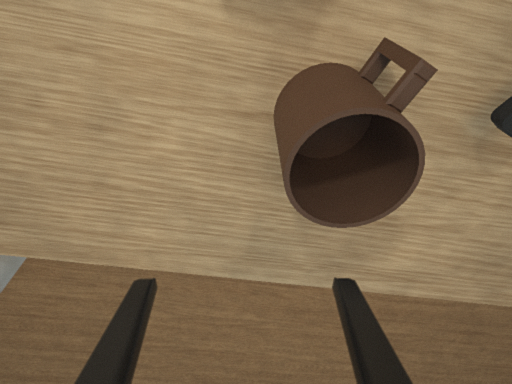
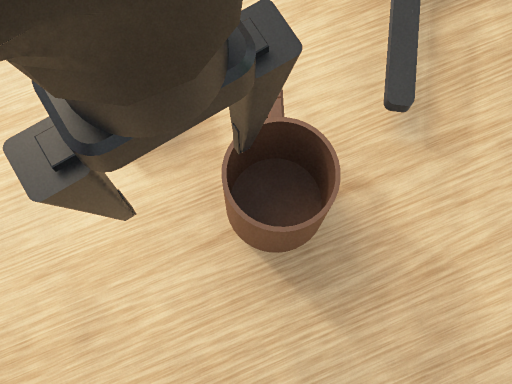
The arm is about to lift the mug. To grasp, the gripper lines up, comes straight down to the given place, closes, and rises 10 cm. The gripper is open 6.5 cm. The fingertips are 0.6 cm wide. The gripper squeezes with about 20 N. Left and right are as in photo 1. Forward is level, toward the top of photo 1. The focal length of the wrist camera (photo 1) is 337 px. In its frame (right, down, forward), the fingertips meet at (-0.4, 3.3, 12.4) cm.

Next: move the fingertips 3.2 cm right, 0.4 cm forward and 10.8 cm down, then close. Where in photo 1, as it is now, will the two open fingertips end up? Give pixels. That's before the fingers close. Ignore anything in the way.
(245, 141) and (348, 142)

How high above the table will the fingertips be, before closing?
7.0 cm

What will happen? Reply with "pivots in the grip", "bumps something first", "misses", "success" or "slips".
success
